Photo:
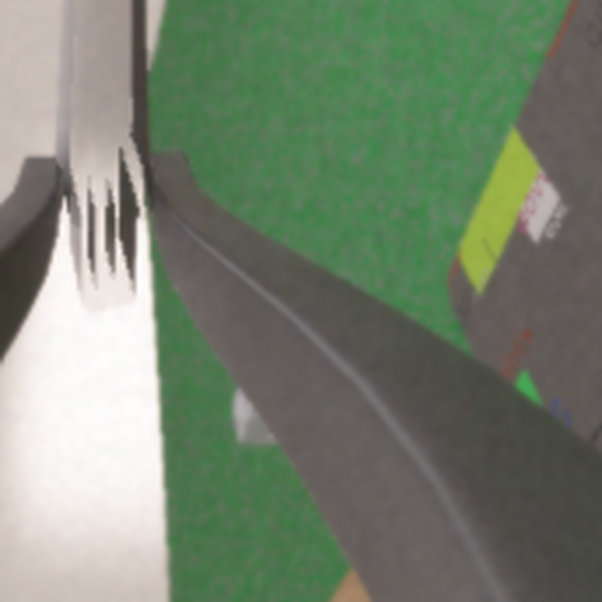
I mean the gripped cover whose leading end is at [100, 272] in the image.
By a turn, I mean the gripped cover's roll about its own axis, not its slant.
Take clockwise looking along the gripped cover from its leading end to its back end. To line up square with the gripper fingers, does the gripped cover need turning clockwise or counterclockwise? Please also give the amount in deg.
Counterclockwise, 11°
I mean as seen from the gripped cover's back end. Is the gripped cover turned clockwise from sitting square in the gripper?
No
